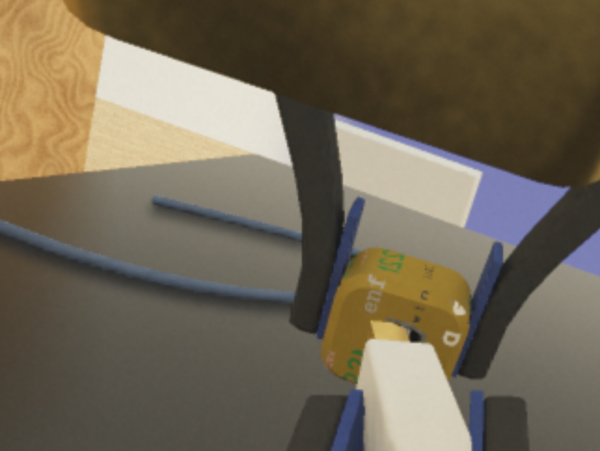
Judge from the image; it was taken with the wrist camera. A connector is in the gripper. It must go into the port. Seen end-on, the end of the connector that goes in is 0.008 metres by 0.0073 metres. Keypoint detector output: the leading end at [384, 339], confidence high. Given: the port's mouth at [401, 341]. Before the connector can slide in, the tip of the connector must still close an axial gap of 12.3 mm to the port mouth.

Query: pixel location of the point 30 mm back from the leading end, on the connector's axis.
[411, 429]
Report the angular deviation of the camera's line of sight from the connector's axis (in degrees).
30.4 degrees
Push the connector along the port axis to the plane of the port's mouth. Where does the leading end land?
[392, 309]
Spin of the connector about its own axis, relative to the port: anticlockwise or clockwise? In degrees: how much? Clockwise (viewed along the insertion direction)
Anticlockwise, 4.0 degrees
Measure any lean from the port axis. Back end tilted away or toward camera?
toward
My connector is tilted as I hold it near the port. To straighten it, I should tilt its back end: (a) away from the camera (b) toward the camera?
a
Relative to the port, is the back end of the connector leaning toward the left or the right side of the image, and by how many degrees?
Toward the right side, 15.3 degrees
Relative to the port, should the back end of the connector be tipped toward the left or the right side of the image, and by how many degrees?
Toward the left side, 15.3 degrees
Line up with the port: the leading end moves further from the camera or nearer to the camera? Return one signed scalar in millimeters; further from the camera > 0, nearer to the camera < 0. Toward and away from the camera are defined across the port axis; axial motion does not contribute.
8
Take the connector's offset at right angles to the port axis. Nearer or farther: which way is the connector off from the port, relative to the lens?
Nearer
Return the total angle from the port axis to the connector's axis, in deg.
16.7 degrees
